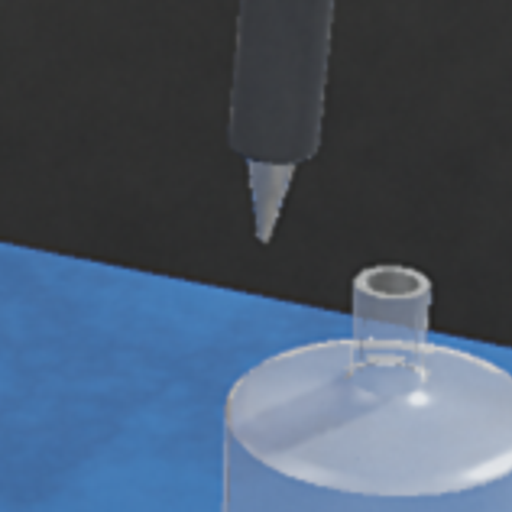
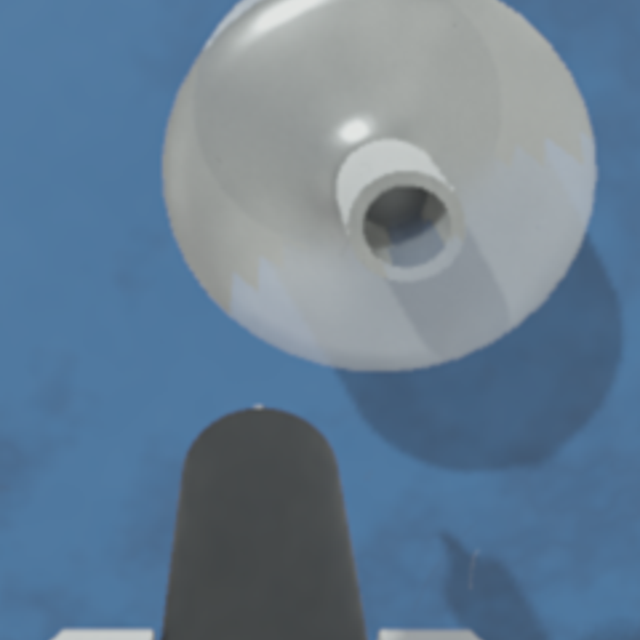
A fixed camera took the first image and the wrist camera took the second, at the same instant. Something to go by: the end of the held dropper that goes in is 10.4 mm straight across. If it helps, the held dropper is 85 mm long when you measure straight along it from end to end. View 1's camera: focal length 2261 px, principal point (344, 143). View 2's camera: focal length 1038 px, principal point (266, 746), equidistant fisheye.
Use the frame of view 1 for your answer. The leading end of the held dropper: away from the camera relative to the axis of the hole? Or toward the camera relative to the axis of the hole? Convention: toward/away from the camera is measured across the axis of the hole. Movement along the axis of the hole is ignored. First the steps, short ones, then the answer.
View 1: leading end at (263, 239), hole at (392, 282)
View 2: leading end at (259, 412), hole at (406, 226)
Let g be the gap along the axis, d the offset away from view 1's camera, and s the offset to the right in view 1
s ≈ -26.0 mm
In view 1 it looks 7.3 mm out along the axis: 0.91 g + 0.42 d + 0.01 s = 7.3
In view 2 it looks -27.6 mm across the axis (right is positive): -0.89 d + 0.46 s = -27.6
Solving: g = 0.2 mm, d = 17.6 mm
=> away

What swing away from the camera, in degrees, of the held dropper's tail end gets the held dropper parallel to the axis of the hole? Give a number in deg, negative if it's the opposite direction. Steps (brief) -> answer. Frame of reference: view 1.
If it were straight, the held dropper would be seen about 66° from end-on
It's seen about 65° from end-on
Its tail end leans 66 - 65 = 1° toward the camera, so its leading end points away from the camera
=> 1

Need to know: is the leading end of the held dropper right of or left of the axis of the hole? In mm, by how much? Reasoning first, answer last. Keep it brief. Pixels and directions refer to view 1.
Leading end at (263, 239), hole at (392, 282)
Gap along the axis ≈ 0.2 mm
Pushed straight in, it lands at (263, 240)
Its miss has a component of 130.6 px left
Scale that way ≈ 5.03 px/mm
Offset = 130.6 / 5.03 = 26.0 mm
=> left, 26.0 mm

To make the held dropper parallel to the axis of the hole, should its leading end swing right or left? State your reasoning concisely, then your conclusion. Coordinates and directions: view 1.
Leading end at (263, 239)
30 mm back along its center line: (277, 101)
If it were straight, that would be at (268, 100)
The difference has a component of 8.9 px right
At about 5.07 px/mm, that's 8.9 / 5.07 = 1.8 mm
Its tail end leans asin(1.8 / 30) = 3° that way, so its leading end points left
=> right
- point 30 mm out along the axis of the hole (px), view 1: (400, 139)
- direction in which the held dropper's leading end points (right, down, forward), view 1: [-0.10, 0.92, 0.38]
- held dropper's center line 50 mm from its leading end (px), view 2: (263, 619)
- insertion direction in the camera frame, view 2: [0.00, -0.69, 0.72]
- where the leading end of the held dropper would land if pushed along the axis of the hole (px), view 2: (259, 411)

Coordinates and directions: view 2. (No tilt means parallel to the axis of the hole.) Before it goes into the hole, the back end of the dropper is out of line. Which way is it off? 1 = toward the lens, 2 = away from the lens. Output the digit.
1

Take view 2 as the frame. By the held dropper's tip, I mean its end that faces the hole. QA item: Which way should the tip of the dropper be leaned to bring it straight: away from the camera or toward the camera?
The tip should be leaned 3° toward the camera.
